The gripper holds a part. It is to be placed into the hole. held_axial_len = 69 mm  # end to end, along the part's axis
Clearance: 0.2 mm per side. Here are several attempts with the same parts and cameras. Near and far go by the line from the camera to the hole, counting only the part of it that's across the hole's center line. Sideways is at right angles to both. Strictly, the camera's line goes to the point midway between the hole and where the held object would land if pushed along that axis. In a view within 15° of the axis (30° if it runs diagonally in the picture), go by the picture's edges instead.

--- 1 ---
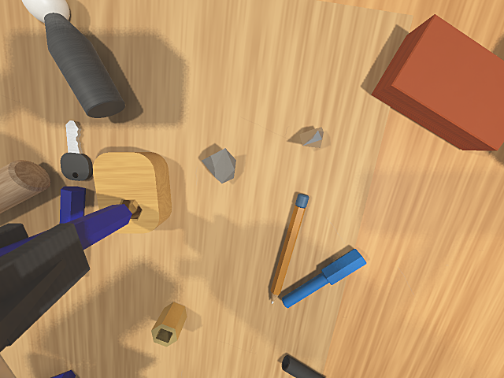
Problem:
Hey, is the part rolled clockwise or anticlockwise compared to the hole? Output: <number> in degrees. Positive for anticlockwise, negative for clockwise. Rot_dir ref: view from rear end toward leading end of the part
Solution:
4

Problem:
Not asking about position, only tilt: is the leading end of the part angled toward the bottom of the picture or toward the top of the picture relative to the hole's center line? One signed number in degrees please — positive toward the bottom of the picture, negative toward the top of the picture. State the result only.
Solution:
0

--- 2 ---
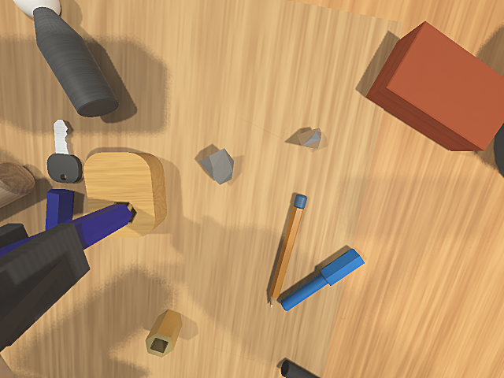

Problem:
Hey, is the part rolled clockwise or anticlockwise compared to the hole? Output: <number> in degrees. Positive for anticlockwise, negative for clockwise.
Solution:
0

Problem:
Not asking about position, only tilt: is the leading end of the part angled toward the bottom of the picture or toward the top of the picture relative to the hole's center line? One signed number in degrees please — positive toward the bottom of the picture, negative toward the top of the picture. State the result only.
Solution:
0

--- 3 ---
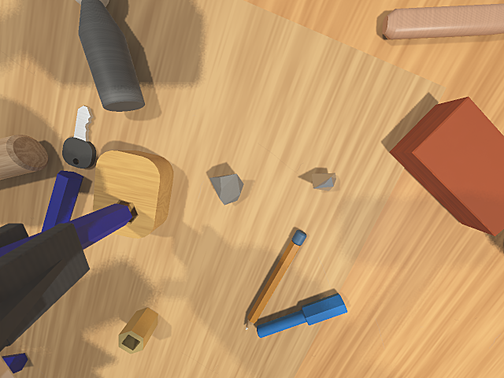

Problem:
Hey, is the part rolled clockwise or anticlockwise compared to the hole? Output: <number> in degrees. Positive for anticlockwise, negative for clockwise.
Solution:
0

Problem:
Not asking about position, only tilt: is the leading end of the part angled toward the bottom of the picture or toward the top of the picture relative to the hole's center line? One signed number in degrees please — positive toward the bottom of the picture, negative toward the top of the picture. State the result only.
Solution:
0

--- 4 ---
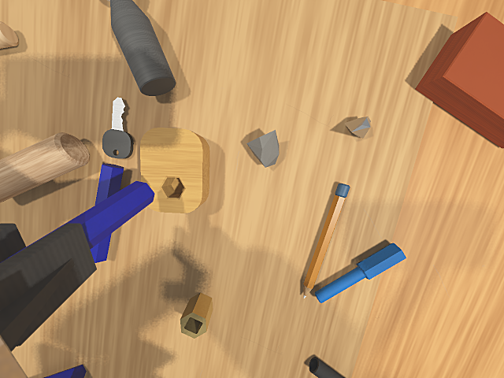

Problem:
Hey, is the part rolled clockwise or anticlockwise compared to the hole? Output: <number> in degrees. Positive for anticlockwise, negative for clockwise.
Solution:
0

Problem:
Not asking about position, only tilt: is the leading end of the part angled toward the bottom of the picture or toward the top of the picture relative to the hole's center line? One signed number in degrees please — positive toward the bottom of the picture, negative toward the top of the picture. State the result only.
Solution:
-17

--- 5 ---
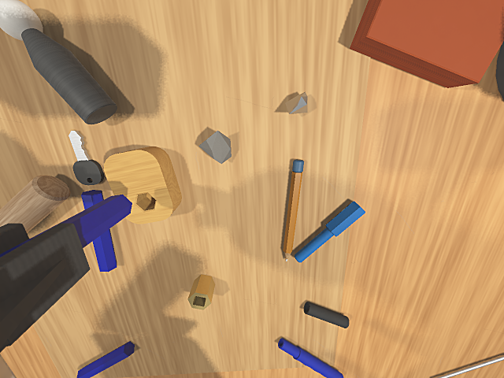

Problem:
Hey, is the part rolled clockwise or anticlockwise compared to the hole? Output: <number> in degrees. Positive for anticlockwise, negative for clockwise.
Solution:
-1
